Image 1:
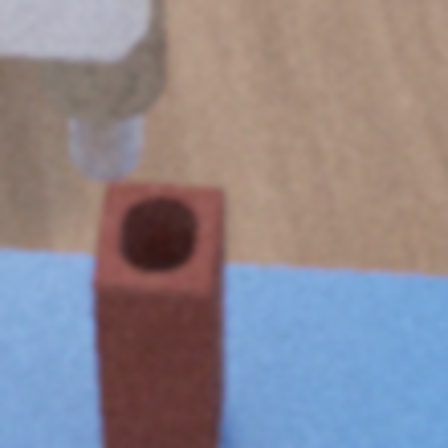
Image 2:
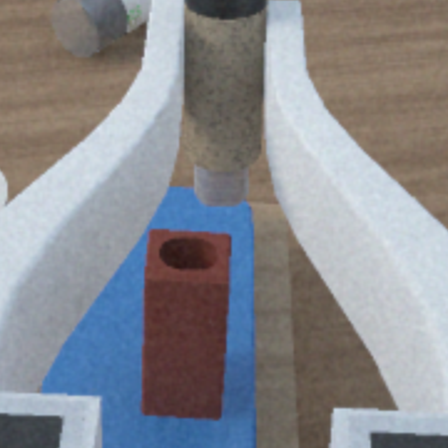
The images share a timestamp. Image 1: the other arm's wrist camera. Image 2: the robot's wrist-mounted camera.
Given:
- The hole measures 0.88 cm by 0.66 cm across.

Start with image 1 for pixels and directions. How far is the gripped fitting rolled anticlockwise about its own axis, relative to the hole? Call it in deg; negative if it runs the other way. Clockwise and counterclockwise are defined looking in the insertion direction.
4
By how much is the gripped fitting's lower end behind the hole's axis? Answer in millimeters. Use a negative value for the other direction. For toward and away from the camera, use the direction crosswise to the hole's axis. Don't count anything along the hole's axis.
-3.8
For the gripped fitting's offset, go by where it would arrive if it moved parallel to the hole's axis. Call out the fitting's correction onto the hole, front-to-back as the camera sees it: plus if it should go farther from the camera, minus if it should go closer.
+3.8 mm
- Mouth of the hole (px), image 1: (158, 234)
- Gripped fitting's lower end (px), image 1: (107, 151)
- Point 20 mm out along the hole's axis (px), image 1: (153, 62)
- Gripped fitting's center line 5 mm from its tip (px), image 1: (105, 105)
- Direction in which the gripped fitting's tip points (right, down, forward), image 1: [0.01, 0.69, 0.72]
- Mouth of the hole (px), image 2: (188, 253)
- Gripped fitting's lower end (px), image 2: (221, 195)
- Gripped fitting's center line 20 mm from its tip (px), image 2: (224, 76)
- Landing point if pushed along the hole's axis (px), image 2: (216, 271)
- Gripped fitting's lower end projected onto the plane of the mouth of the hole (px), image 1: (113, 269)
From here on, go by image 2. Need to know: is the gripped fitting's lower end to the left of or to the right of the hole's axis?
Right
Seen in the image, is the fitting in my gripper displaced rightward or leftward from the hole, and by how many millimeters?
Rightward, 4.3 mm
